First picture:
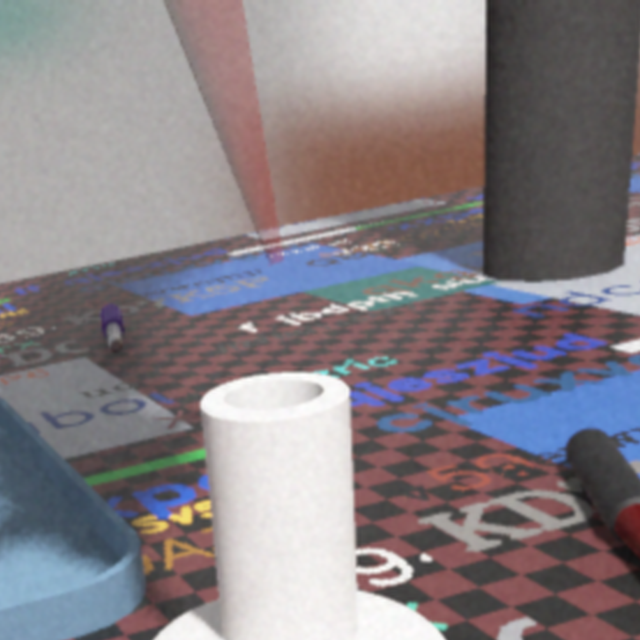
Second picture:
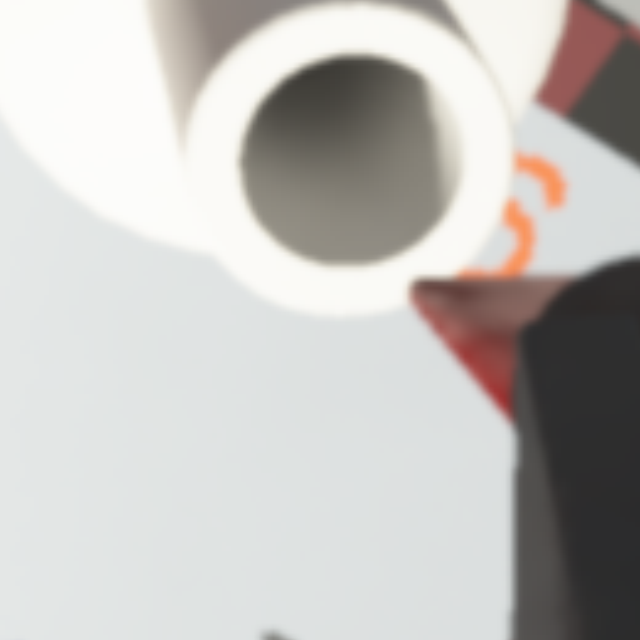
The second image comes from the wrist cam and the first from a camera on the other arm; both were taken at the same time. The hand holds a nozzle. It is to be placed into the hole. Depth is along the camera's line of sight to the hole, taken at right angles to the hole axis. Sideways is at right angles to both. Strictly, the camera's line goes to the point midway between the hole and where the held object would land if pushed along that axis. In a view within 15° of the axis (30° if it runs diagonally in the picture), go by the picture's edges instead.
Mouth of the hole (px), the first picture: (273, 394)
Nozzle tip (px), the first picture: (277, 262)
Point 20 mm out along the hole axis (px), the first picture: (262, 238)
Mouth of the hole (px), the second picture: (352, 161)
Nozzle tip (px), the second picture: (423, 292)
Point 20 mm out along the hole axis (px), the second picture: (411, 299)
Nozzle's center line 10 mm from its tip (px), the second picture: (474, 317)
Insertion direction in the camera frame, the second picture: [-0.06, -0.23, 0.97]
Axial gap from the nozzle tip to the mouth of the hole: 17 mm
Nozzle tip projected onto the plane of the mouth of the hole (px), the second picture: (372, 178)
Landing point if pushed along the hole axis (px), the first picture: (285, 391)

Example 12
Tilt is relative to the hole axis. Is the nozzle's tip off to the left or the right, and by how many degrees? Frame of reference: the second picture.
The left, 10°

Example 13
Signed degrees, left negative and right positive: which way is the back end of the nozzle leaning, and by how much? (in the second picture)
+10°

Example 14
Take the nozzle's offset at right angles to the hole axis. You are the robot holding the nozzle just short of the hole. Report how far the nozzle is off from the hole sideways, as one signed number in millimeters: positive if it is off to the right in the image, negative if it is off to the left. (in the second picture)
+1 mm

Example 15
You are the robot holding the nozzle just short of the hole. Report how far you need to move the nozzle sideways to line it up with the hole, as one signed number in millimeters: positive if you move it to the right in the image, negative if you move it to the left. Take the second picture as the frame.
-1 mm

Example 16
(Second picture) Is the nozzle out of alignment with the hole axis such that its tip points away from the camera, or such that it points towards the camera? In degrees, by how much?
13 degrees away

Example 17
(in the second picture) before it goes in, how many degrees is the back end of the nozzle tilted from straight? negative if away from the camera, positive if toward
+13°

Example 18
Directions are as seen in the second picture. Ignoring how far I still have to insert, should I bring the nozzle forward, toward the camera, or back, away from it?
I should bring it forward.
